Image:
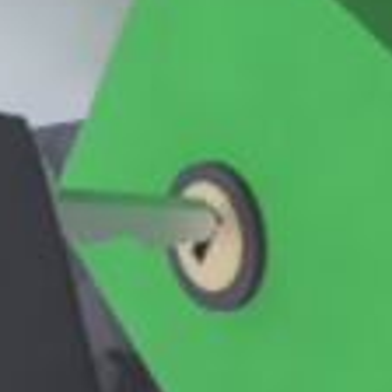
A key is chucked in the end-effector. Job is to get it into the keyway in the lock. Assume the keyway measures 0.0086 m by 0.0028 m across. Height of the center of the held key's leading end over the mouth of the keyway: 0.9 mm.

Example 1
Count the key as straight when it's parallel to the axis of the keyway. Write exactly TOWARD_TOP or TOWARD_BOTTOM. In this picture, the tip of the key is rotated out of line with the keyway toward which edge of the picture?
TOWARD_BOTTOM
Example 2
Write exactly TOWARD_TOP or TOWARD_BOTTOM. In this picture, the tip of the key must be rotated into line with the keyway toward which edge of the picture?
TOWARD_TOP
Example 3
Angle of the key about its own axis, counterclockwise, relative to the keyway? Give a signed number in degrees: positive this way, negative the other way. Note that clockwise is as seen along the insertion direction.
-4
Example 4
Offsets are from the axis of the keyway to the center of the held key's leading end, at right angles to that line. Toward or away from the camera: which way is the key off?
Toward the camera
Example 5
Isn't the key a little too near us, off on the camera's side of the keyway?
Yes
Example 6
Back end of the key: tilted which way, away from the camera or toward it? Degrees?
Toward the camera, 7°
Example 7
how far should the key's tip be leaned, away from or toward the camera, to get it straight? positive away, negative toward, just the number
-7°
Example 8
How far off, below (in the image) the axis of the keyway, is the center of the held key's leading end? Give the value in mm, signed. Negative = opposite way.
-1.2
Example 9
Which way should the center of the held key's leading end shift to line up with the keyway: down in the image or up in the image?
down
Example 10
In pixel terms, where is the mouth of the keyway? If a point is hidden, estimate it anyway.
[206, 235]
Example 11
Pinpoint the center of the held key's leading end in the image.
[210, 226]
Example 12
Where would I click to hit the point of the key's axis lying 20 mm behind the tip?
[94, 220]
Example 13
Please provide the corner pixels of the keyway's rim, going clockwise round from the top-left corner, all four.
[212, 205], [223, 219], [201, 266], [190, 251]
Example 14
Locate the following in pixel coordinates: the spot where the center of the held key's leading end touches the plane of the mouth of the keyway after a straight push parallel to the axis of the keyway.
[215, 226]
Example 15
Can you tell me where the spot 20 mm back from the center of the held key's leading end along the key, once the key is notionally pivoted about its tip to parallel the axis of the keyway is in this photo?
[84, 238]
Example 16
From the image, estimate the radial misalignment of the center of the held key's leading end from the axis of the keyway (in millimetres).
2.4 mm
